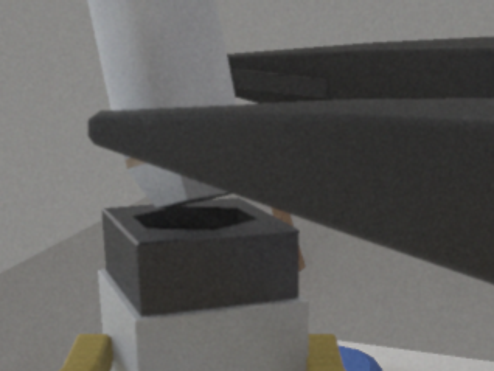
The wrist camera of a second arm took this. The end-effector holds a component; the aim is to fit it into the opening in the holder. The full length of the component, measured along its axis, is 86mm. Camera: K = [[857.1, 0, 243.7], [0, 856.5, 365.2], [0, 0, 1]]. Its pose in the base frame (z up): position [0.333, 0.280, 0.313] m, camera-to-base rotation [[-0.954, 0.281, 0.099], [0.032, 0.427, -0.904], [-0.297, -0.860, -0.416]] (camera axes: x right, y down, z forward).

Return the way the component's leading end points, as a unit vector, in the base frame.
[0.10, 0.29, -0.95]

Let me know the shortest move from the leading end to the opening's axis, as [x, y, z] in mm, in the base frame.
[0.2, 4.4, 0.4]

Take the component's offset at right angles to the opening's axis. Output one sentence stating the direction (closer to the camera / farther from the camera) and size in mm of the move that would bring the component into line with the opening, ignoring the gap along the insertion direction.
Move it 4.4 mm closer to the camera.

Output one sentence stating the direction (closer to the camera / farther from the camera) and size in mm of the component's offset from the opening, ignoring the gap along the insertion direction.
The component is 4.4 mm farther from the camera.

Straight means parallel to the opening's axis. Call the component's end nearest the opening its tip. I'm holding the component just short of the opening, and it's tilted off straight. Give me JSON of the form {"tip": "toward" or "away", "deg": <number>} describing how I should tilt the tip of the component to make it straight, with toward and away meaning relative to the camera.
{"tip": "away", "deg": 14}

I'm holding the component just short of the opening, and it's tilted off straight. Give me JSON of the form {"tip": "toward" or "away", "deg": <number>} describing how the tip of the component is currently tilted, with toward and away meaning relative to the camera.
{"tip": "toward", "deg": 14}

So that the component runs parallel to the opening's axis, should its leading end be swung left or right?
left

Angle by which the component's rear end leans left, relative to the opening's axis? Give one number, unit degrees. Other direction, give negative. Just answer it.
+10

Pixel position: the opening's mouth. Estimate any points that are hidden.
(194, 217)

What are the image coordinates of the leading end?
(195, 200)

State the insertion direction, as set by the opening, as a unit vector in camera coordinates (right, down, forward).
[0.01, 0.93, 0.37]

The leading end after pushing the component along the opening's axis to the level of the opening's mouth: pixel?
(196, 213)

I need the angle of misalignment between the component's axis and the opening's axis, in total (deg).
17 degrees
